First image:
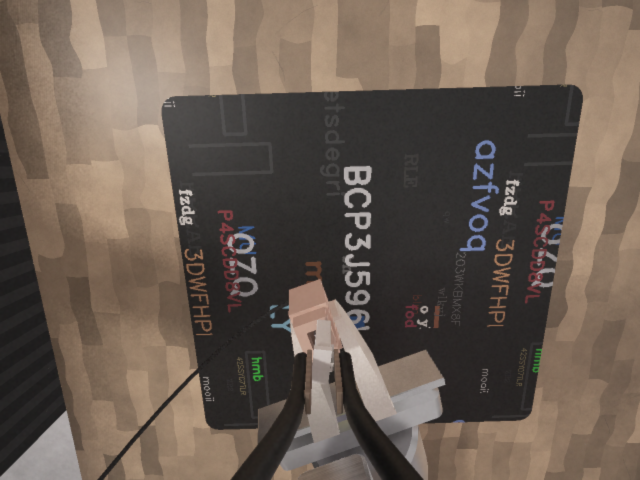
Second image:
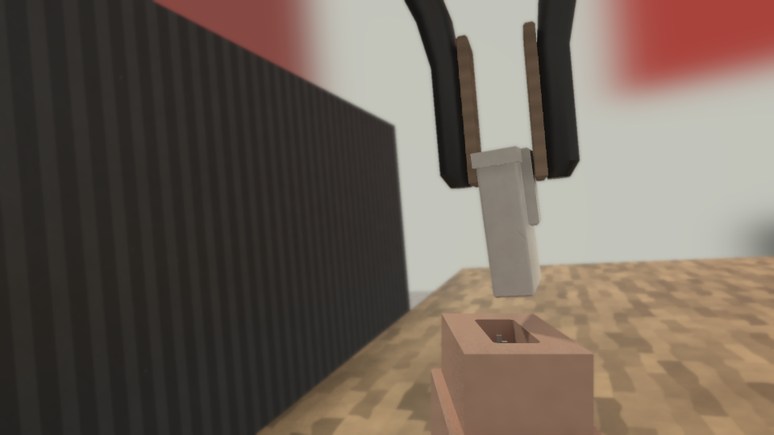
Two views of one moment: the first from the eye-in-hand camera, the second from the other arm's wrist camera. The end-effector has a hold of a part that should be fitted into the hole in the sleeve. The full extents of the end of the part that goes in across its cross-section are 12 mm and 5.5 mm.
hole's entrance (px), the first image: (318, 343)
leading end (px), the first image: (322, 333)
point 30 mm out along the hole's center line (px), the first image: (325, 393)
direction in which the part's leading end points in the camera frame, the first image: [0.04, -0.29, 0.96]
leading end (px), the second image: (518, 287)
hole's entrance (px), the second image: (504, 330)
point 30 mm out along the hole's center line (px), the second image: (504, 104)
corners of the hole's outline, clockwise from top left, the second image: (473, 319), (513, 319), (542, 343), (493, 343)
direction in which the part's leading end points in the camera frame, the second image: [0.14, 0.99, 0.03]
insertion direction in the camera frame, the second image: [0.00, 1.00, 0.00]
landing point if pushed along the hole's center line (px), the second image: (518, 319)
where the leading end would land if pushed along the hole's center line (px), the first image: (321, 327)
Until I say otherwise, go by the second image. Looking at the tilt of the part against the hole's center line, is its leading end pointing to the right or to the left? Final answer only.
right
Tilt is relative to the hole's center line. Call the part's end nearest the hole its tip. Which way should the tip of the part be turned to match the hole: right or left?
Left
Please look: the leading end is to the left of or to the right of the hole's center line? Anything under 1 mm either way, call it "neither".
right
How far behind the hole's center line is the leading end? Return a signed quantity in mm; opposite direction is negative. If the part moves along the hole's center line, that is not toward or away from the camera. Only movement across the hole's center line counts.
7.1
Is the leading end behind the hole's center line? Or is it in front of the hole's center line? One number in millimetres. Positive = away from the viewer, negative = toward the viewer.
7.1
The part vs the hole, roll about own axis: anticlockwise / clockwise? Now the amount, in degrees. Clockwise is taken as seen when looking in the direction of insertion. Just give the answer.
clockwise, 23.7°
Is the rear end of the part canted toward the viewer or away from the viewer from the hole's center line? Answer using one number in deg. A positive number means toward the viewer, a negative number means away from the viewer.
3.4
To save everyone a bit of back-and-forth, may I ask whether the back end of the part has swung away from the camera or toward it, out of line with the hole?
Toward
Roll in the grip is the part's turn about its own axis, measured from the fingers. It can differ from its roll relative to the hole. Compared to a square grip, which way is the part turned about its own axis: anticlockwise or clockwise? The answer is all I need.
clockwise
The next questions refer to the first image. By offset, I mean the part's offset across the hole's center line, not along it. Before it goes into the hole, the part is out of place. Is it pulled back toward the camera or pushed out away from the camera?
Pulled back
